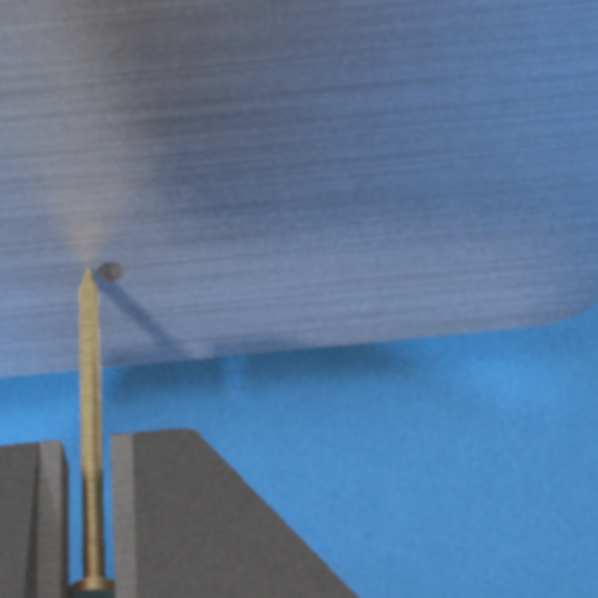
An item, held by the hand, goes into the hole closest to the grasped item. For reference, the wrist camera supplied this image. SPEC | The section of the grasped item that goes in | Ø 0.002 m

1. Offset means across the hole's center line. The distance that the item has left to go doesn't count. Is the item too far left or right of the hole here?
left

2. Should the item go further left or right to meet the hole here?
right

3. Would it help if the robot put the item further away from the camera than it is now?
Yes

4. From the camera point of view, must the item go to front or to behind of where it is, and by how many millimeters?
To behind, 1 mm
